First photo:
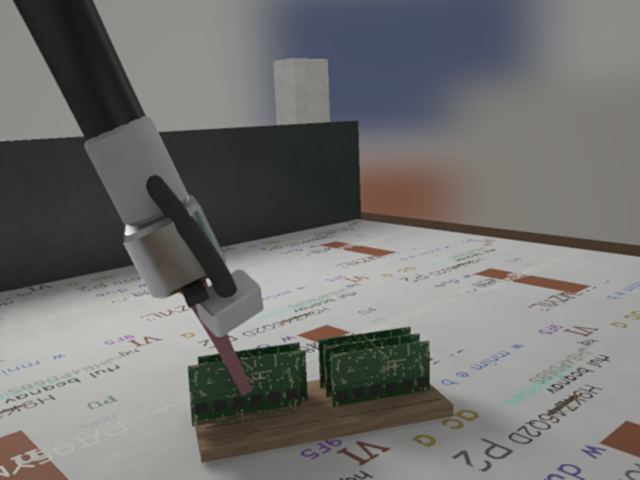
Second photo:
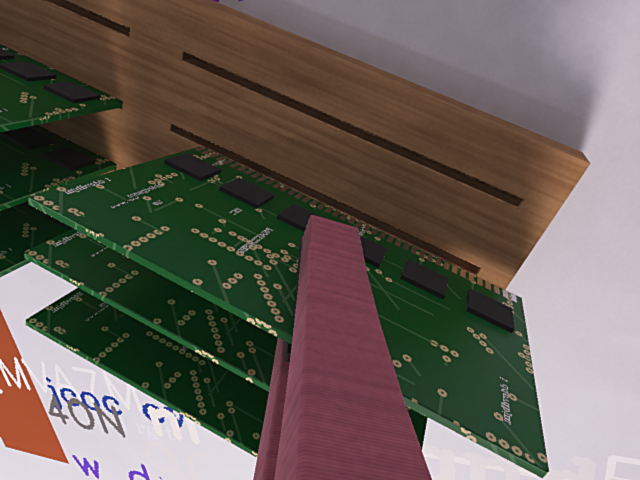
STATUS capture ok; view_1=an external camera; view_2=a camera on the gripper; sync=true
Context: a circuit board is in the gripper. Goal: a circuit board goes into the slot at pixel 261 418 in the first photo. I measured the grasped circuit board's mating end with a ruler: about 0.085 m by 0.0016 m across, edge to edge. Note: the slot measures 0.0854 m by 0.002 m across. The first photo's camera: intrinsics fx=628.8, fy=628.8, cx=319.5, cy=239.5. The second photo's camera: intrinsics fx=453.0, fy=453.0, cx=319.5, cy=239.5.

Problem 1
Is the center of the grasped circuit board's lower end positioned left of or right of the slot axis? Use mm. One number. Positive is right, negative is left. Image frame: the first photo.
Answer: -10.6
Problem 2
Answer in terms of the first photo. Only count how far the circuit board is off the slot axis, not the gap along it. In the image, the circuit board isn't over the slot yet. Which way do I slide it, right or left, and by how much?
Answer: Right, 10.6 mm
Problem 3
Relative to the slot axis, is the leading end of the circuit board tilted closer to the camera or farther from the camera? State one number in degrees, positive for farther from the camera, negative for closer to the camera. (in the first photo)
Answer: 3.2
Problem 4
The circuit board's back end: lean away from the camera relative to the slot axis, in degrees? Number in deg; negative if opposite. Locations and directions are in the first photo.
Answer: -3.2
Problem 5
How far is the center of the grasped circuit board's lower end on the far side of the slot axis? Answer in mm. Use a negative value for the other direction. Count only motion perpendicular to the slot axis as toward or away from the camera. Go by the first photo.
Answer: -0.8
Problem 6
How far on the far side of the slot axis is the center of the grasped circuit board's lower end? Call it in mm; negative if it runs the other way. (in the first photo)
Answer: -0.8
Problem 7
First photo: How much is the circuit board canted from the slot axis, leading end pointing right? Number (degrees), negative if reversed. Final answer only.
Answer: -1.0
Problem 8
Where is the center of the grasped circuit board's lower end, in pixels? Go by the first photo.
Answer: [247, 417]
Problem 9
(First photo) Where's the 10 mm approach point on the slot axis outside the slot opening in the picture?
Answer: [260, 406]
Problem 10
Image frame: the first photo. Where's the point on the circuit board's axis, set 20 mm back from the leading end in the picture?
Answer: [246, 393]
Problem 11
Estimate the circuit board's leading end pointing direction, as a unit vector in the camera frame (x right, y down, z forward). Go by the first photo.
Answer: [0.02, 0.97, 0.25]
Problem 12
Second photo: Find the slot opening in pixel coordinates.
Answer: [316, 195]
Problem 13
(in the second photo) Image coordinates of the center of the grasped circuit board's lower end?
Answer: [350, 219]
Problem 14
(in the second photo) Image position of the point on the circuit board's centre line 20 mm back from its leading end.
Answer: [324, 249]
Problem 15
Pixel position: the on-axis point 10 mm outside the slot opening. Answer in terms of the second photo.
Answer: [301, 209]
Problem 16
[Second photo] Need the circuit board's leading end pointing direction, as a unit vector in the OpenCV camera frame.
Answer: [0.32, -0.34, 0.88]
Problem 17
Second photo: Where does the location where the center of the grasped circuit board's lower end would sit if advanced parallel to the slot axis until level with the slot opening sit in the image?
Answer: [353, 216]
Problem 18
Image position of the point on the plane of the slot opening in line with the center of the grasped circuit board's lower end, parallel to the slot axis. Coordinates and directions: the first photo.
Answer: [247, 420]
